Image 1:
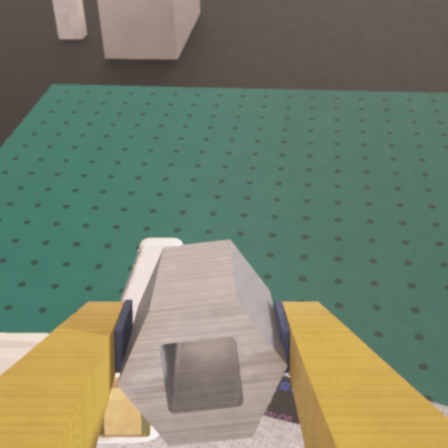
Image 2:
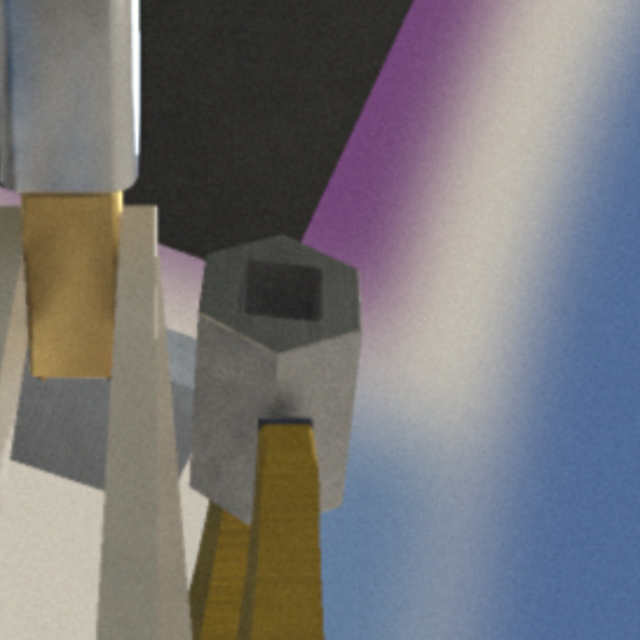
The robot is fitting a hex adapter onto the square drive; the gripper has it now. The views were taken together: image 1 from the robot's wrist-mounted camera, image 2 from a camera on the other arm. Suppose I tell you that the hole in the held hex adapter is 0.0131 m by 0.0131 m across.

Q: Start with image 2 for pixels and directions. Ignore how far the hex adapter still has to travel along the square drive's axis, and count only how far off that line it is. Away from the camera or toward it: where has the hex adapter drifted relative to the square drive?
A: Away from it
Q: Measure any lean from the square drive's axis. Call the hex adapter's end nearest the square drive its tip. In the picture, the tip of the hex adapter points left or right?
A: right
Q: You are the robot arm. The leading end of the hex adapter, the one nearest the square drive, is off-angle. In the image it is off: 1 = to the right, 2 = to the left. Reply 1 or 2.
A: 1
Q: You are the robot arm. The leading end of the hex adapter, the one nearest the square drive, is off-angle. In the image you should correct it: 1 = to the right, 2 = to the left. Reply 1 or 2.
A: 2
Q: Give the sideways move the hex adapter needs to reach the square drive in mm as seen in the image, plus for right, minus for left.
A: -31 mm
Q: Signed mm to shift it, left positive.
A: 31 mm
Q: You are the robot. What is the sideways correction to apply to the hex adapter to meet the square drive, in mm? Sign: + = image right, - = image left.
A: -31 mm
